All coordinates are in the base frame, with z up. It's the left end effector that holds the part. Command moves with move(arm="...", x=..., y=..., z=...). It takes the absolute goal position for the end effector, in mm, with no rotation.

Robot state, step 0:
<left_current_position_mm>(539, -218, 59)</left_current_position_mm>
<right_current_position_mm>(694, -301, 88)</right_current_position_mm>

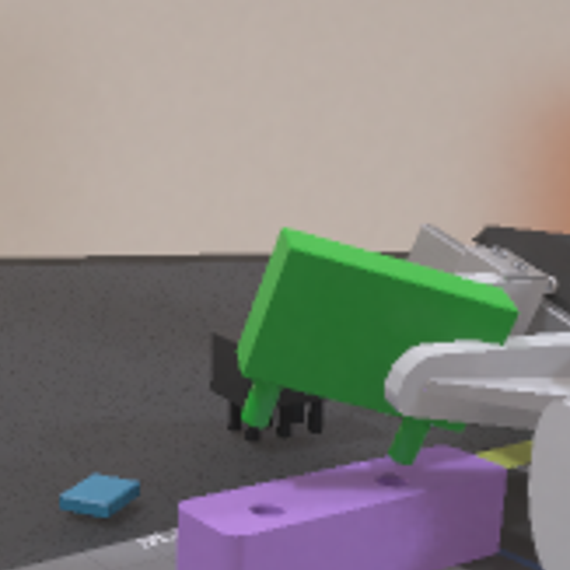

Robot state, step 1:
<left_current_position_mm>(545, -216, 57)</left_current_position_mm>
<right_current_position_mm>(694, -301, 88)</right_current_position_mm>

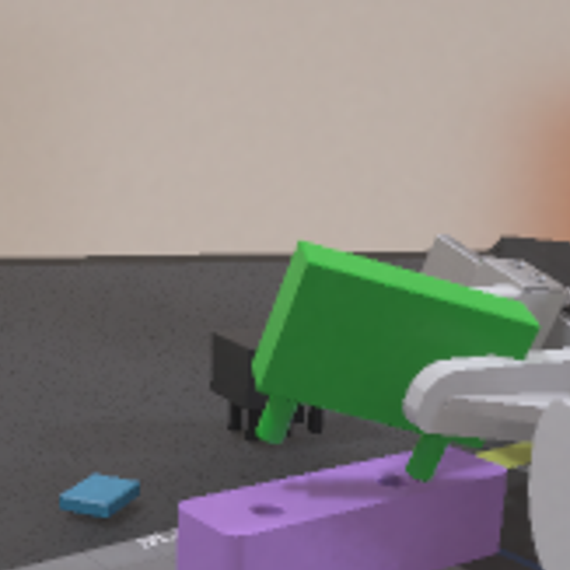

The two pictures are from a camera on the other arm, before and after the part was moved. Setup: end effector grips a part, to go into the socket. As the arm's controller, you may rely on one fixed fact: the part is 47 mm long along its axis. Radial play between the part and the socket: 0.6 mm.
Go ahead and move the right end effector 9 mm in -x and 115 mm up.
move(arm="right", x=685, y=-301, z=203)
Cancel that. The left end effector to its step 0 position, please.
move(arm="left", x=539, y=-218, z=59)
